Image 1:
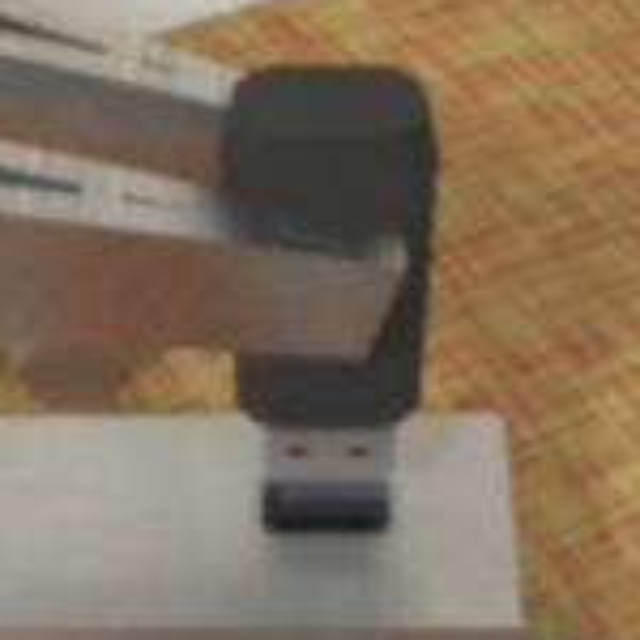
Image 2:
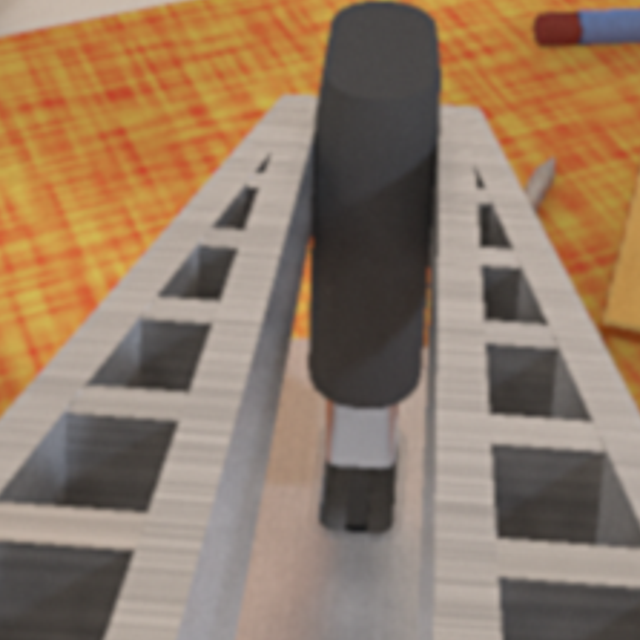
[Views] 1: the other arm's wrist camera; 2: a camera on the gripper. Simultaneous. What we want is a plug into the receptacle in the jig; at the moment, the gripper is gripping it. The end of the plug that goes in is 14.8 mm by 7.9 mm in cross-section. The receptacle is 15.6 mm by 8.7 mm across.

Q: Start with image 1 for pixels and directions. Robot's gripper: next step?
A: It's lined up and straight, so push it straight in.
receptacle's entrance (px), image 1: (326, 504)
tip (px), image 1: (327, 453)
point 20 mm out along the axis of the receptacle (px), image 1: (328, 392)
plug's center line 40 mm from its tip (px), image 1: (328, 181)
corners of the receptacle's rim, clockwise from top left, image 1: (261, 475), (391, 475), (393, 534), (260, 534)
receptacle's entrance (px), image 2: (359, 478)
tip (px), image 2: (363, 416)
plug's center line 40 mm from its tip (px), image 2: (378, 127)
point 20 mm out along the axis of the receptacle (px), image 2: (367, 347)
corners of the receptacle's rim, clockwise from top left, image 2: (328, 425), (400, 430), (393, 536), (315, 530)
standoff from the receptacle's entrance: 9.6 mm
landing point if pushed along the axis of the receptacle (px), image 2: (360, 478)
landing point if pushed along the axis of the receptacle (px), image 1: (327, 505)
